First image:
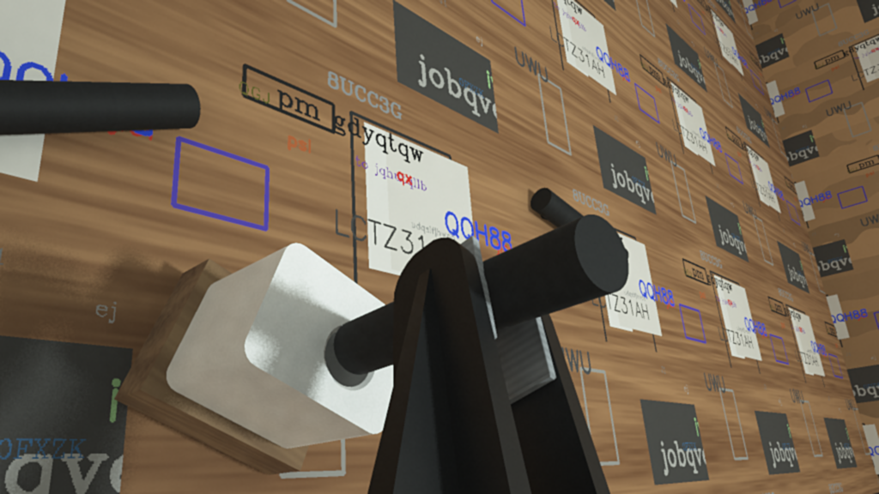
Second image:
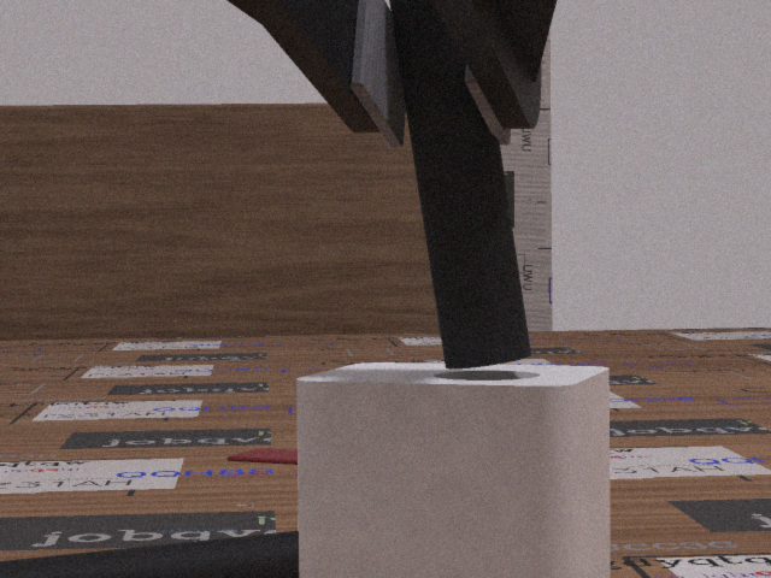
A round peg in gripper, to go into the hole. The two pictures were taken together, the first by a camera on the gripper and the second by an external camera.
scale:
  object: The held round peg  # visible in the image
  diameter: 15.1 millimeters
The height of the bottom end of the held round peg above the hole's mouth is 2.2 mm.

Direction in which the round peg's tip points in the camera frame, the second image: [0.15, 0.99, 0.06]
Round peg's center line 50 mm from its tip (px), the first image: (476, 301)
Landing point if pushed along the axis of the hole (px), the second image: (488, 374)
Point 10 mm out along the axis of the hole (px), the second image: (486, 317)
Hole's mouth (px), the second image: (486, 375)
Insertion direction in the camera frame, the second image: [0.01, 1.00, 0.04]
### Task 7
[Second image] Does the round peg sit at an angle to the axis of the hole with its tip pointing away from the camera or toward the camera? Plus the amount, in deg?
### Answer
Away, 1°
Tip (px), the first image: (357, 347)
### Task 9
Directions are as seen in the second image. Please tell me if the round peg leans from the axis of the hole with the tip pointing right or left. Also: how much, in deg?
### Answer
Right, 8°
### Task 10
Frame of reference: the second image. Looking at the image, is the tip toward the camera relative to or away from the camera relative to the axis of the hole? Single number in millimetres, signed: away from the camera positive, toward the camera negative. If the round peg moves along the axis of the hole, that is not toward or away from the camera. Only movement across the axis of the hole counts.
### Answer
2.4
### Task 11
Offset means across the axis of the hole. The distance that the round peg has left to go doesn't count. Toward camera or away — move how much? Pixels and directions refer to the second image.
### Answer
2.4 mm toward the camera.
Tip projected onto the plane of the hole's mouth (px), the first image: (352, 348)
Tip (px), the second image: (488, 361)
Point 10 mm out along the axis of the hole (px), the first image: (374, 350)
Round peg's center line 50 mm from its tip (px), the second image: (445, 75)
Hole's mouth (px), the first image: (350, 357)
